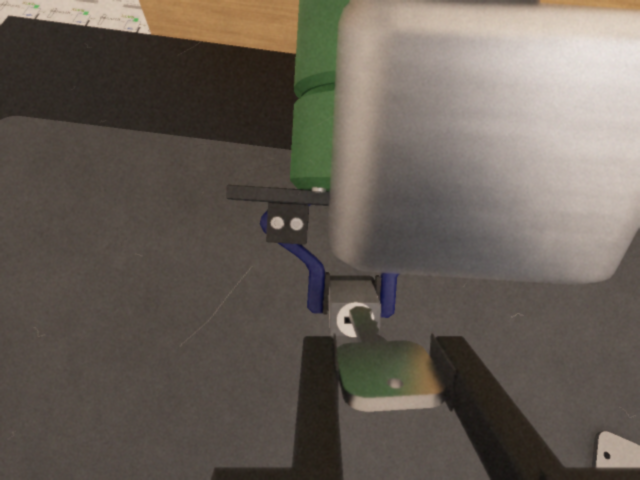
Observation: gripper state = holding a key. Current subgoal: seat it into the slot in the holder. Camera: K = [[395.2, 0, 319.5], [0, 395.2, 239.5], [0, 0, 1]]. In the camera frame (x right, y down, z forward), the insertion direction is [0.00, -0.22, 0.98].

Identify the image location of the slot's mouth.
[355, 320]
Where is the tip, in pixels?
[359, 309]
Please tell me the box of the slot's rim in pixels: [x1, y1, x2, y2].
[344, 316, 366, 323]
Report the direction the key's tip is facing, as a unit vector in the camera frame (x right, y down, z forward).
[-0.09, -0.25, 0.96]
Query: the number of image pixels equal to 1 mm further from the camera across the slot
2.4
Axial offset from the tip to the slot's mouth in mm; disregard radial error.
8 mm
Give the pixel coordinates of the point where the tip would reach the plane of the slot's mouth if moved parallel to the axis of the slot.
[357, 301]
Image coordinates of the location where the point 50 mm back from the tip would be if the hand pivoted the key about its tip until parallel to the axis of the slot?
[379, 390]
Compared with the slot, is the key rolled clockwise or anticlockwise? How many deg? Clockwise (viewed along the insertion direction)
0°
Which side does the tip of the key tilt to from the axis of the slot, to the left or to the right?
left
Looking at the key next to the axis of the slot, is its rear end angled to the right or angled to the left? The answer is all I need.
right
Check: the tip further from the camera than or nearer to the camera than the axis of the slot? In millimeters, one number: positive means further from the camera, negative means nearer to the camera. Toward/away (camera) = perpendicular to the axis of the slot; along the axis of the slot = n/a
-7
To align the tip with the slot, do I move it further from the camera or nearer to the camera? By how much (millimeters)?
further, 7 mm
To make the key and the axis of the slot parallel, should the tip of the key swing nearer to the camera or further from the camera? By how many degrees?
further, 3°
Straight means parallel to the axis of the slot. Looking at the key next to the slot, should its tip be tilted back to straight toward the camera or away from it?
Its tip should be tilted back away from the camera.
